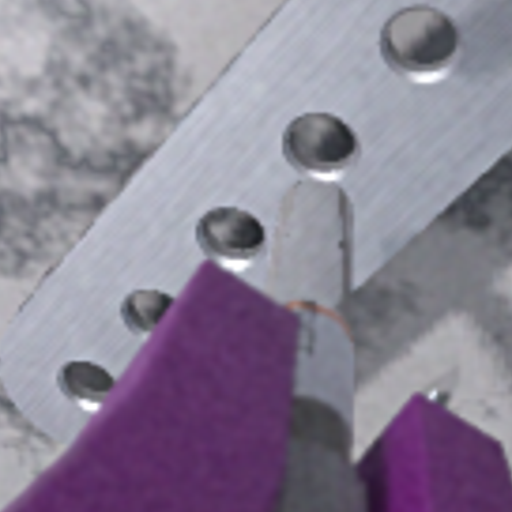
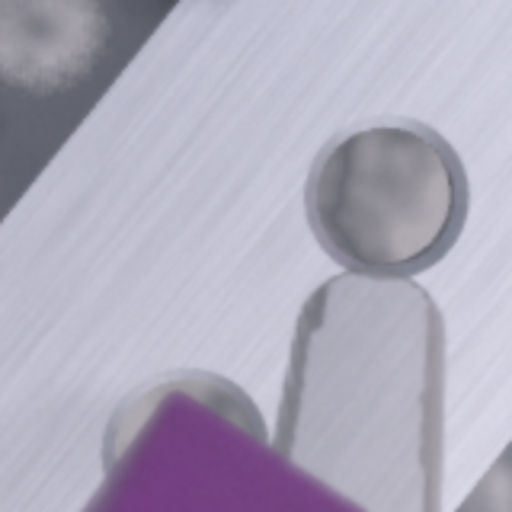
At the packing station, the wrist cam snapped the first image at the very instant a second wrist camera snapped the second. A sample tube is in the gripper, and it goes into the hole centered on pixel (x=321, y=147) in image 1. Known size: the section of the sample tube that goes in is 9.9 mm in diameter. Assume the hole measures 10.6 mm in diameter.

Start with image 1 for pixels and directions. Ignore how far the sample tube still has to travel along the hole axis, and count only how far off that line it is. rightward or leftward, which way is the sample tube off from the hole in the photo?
rightward
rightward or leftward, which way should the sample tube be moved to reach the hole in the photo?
leftward
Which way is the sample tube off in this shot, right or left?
It's off to the right.
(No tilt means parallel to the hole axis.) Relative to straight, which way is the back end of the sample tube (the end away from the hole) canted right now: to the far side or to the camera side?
Camera side
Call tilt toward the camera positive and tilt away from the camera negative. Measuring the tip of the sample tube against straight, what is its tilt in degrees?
-16.4°
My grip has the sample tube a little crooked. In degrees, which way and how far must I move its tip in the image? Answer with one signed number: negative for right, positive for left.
-3.8°
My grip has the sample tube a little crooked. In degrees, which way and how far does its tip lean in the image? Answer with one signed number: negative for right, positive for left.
3.8°
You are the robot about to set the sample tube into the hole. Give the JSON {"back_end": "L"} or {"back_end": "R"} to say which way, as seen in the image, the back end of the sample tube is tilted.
{"back_end": "R"}
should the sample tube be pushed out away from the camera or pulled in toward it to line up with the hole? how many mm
pushed out away from the camera, 8 mm
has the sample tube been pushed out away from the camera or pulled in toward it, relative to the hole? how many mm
pulled in toward the camera, 8 mm
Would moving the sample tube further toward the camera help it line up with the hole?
No
